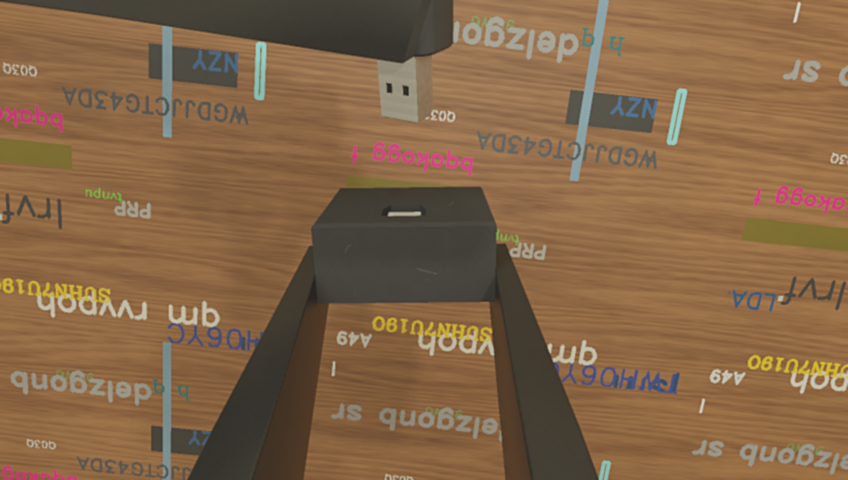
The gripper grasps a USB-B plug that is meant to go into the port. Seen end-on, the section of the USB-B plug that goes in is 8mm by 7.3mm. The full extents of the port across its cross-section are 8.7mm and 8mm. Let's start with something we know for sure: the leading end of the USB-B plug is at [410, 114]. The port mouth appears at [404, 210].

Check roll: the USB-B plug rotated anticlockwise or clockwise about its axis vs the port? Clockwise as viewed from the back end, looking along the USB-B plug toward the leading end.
Clockwise

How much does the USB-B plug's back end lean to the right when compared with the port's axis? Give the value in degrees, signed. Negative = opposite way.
-2

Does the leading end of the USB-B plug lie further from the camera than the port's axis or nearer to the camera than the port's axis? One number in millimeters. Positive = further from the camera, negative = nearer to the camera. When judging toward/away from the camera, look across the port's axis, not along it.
-0.1

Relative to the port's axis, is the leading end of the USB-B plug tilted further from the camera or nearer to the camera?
Further

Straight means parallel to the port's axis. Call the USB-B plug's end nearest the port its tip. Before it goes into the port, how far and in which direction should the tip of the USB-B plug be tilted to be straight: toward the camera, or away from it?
14° toward the camera
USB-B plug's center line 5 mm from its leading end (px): [409, 87]
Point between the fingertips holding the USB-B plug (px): [422, 17]
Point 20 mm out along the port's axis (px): [401, 106]
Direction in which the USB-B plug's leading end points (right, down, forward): [0.04, 0.84, 0.54]
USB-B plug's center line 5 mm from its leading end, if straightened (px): [409, 86]
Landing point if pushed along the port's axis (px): [413, 209]
